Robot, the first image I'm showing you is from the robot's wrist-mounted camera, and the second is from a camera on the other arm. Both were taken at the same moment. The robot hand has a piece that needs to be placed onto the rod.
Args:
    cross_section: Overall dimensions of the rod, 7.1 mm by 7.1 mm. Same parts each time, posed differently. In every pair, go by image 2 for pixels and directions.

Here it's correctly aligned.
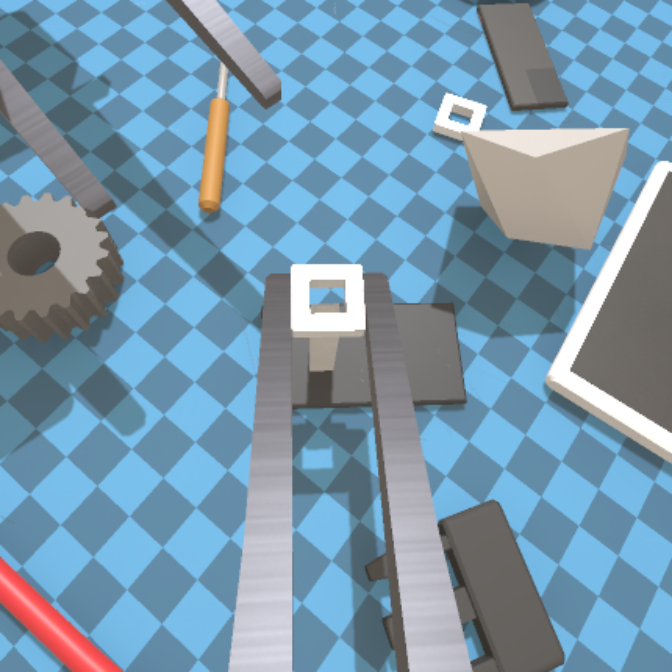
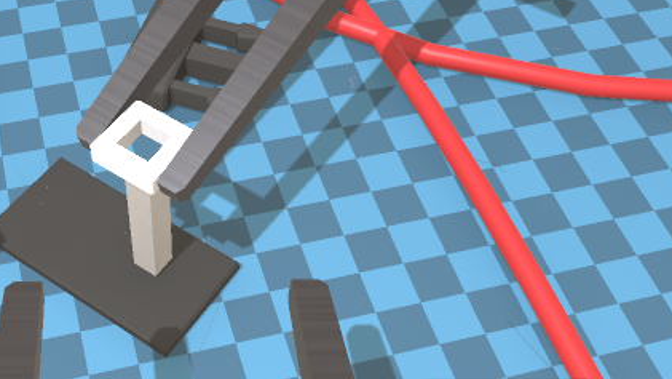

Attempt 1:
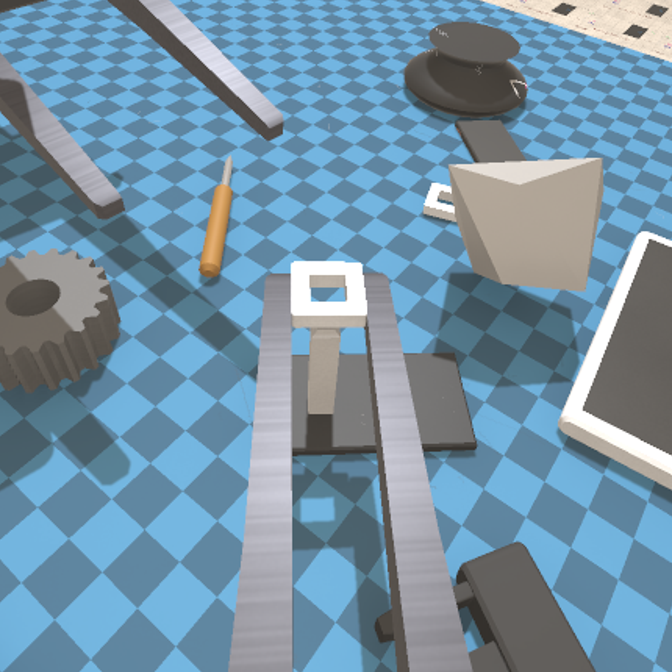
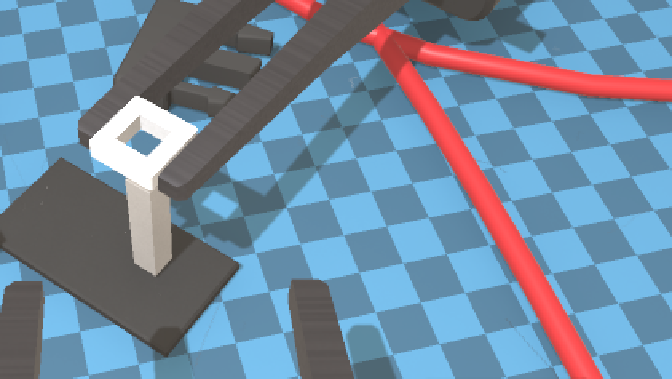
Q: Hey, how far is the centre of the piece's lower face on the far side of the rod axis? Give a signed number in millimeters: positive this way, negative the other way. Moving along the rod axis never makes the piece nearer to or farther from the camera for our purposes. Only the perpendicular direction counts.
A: 0
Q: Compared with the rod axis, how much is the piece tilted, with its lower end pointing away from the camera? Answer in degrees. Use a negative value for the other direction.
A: 0
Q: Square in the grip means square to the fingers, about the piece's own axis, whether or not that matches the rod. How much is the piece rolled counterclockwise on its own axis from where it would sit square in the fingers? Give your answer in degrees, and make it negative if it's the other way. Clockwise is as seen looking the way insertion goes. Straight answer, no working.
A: 0
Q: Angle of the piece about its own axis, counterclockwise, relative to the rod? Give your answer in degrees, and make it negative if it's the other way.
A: 0
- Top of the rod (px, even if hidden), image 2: [146, 172]

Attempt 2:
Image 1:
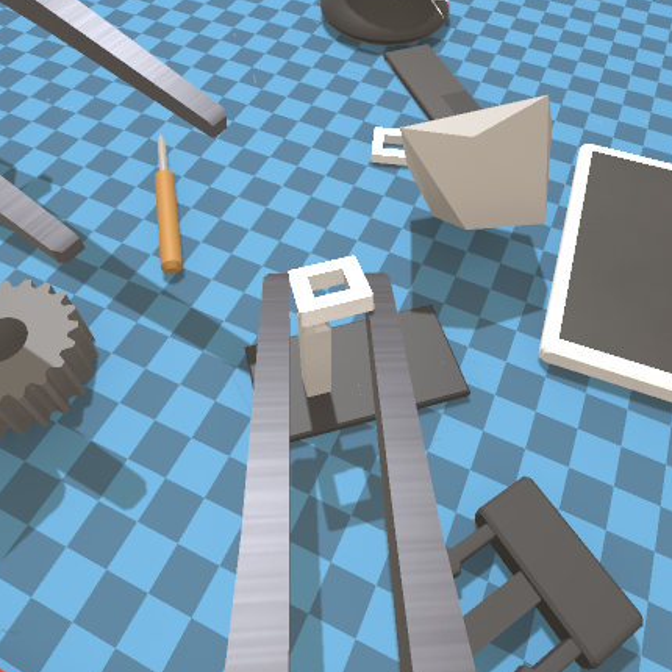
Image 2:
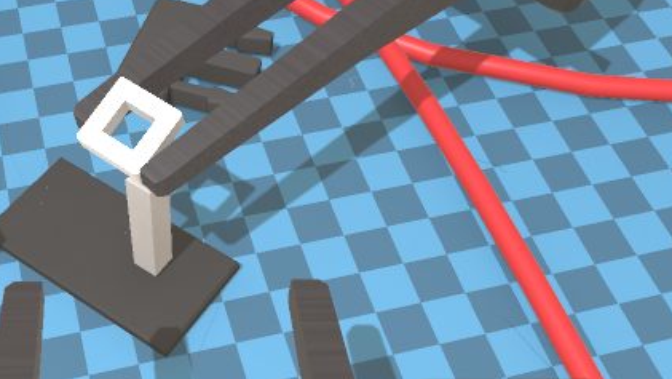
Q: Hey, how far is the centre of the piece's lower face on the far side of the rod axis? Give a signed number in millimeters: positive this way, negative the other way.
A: +4
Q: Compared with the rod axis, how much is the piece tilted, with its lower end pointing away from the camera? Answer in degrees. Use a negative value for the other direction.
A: +16
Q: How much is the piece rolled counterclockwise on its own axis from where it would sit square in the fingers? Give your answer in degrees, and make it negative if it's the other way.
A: +10
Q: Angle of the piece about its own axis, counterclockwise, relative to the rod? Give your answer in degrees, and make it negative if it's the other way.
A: -1
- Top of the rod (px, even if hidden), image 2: [146, 172]

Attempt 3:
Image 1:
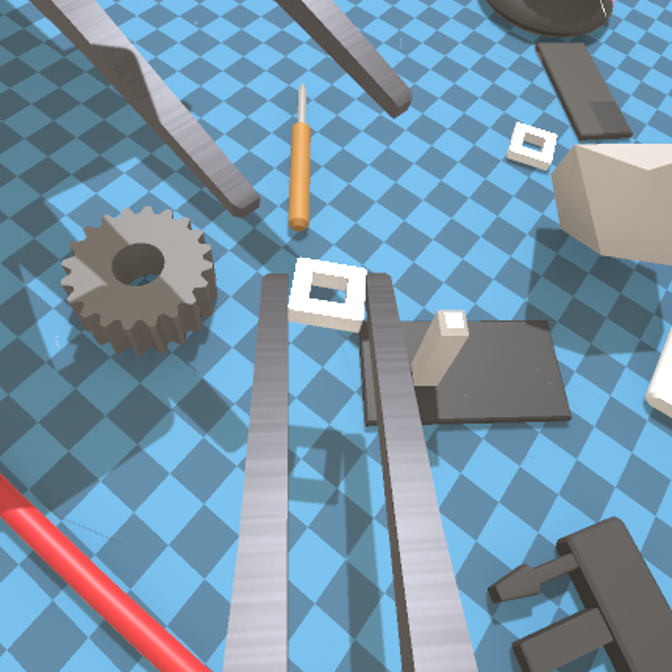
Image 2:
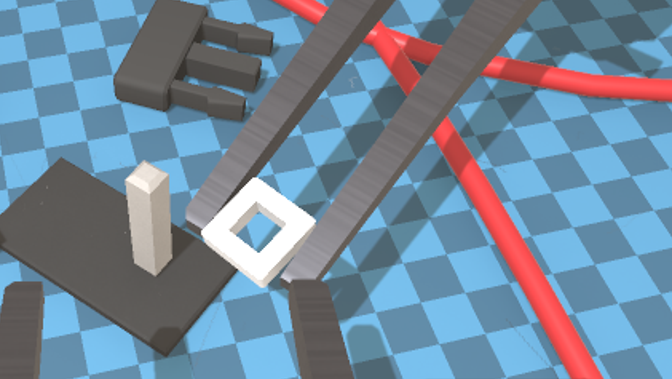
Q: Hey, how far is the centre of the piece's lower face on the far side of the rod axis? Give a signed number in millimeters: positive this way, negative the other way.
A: -21
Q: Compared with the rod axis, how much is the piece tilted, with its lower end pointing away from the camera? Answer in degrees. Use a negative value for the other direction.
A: +8
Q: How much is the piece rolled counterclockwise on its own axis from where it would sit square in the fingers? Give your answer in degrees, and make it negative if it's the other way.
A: -8
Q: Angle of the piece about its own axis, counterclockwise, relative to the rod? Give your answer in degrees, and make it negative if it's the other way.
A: -9
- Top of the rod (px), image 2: [146, 172]

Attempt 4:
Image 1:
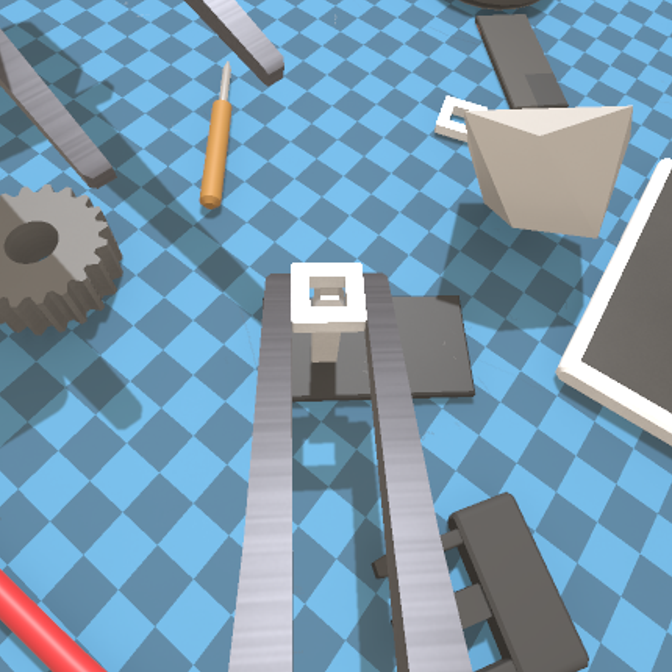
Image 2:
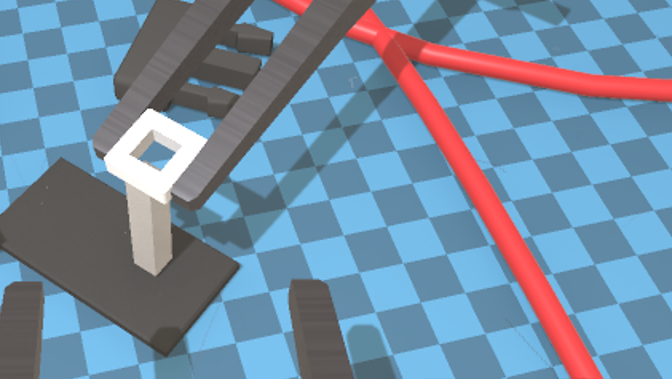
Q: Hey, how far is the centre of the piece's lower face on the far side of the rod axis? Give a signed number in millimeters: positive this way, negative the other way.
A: +2
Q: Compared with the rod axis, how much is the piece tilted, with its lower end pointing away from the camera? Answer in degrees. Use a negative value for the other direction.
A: +5
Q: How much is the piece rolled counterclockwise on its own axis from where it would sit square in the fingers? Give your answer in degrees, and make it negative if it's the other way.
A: 0
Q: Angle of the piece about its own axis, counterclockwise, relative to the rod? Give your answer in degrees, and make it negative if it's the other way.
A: 0
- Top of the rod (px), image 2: [146, 172]
